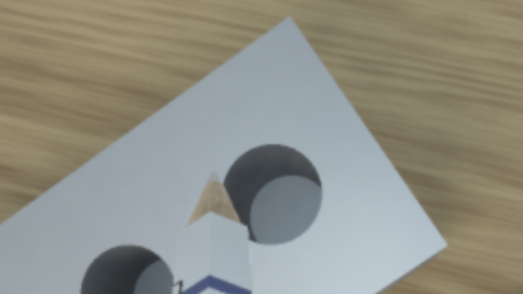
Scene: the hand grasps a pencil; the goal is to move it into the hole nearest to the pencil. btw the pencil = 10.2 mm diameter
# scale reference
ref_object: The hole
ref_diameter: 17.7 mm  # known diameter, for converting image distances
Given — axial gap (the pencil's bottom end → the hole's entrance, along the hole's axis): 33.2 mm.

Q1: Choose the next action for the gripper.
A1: Swing the pencil's upper end 7.6° left and 31.3° up in the image, pivoting on its lower end. Move the pencil 5.0 mm right. Then push it straight in.
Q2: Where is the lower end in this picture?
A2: (214, 174)
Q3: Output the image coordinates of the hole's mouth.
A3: (271, 194)
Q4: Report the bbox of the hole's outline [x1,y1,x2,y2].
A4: [221, 144, 322, 245]
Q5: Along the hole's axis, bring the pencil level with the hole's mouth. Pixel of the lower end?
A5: (243, 200)
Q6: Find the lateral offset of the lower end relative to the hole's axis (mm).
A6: 5.0 mm
